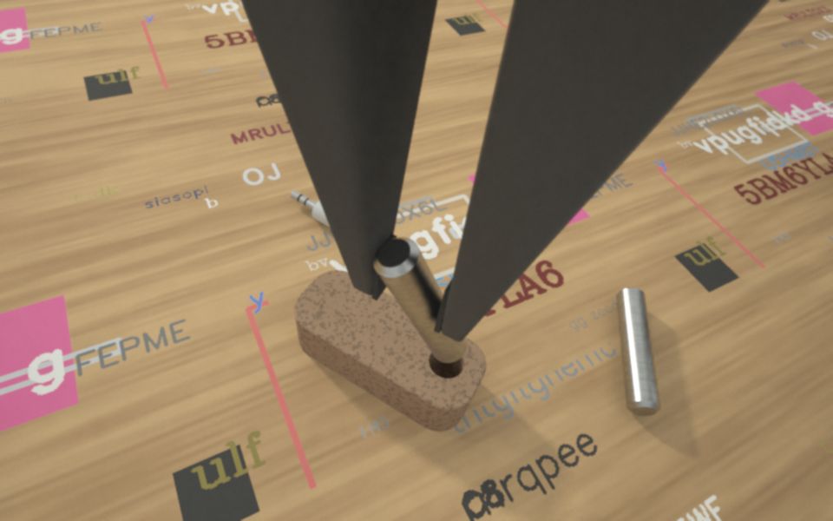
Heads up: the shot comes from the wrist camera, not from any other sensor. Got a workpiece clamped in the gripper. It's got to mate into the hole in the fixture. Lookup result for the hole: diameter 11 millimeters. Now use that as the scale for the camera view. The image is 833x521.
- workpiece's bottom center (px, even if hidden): [450, 347]
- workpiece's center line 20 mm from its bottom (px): [431, 315]
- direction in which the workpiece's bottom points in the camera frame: [0.30, 0.55, 0.78]

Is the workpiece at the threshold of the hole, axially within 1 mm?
no
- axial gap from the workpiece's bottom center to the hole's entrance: 11.8 mm
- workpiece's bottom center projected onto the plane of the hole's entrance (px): [444, 365]
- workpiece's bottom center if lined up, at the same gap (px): [452, 343]

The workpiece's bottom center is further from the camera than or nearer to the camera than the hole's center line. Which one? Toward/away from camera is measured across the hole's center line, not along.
nearer

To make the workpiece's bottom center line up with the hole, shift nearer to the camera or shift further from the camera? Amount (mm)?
further, 1.5 mm

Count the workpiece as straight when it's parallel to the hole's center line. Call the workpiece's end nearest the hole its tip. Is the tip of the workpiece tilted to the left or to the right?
The tip is tilted to the right.

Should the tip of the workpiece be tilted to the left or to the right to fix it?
The tip should be tilted to the left.

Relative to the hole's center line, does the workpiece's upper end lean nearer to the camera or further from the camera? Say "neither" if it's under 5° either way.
nearer

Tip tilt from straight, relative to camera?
10° away from the camera.
